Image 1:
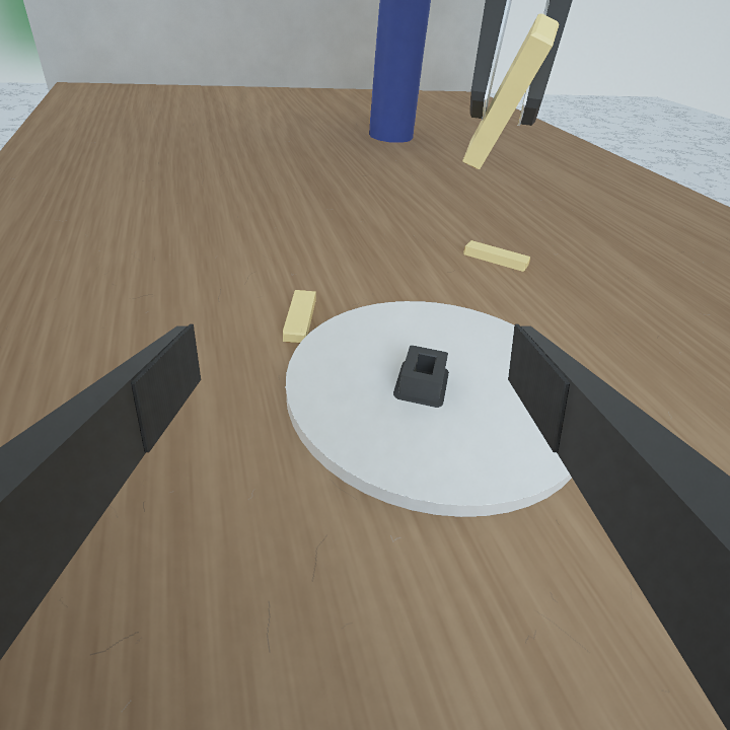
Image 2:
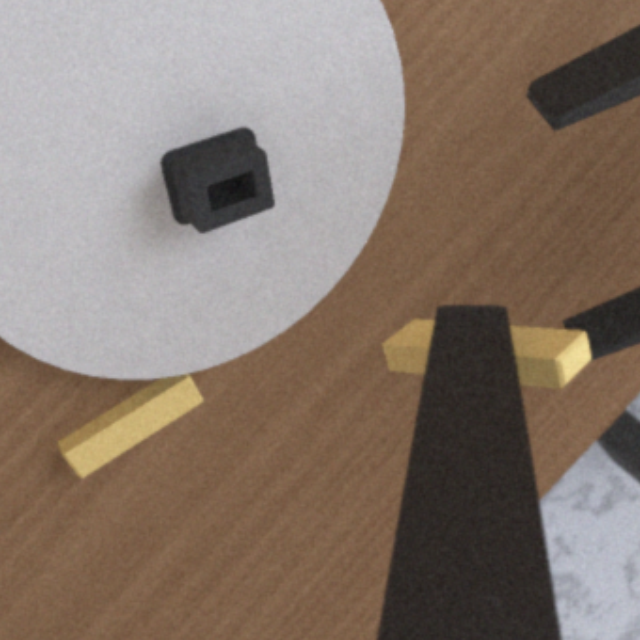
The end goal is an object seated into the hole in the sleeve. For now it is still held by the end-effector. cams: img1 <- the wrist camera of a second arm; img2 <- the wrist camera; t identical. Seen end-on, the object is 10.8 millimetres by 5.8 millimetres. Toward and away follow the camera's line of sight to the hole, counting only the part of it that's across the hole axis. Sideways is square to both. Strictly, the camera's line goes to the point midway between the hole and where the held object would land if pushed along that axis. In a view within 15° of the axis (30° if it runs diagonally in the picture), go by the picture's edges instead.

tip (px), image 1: (474, 156)
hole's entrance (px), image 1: (425, 363)
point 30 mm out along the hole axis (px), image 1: (437, 298)
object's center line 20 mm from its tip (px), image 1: (505, 99)
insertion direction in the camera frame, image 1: [-0.07, 0.78, 0.62]
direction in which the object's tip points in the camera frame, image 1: [-0.25, 0.43, 0.87]
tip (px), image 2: (399, 344)
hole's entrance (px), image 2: (232, 192)
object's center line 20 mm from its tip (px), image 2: (482, 351)
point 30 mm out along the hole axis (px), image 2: (291, 244)
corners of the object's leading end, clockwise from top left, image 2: (382, 345), (410, 323), (415, 343), (387, 364)
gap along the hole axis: 79.8 mm
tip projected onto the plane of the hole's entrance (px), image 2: (219, 184)
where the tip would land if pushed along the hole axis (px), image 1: (434, 360)
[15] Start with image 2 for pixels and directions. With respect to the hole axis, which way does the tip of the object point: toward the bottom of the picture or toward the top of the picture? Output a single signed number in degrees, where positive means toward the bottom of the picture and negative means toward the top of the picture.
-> 27.4
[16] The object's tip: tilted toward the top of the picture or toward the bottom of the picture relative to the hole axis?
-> down
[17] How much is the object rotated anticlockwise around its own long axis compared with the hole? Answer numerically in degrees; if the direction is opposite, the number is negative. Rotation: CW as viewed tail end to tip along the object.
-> -2.2
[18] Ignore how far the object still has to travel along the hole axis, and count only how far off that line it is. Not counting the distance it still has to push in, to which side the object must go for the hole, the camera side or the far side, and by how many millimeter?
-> To the far side, 4.1 mm.
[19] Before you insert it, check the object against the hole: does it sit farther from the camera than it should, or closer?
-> Closer
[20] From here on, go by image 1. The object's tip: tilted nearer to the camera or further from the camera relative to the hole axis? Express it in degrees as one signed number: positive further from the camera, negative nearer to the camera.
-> 22.7
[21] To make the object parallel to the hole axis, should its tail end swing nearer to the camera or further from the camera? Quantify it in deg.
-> 22.7 degrees further
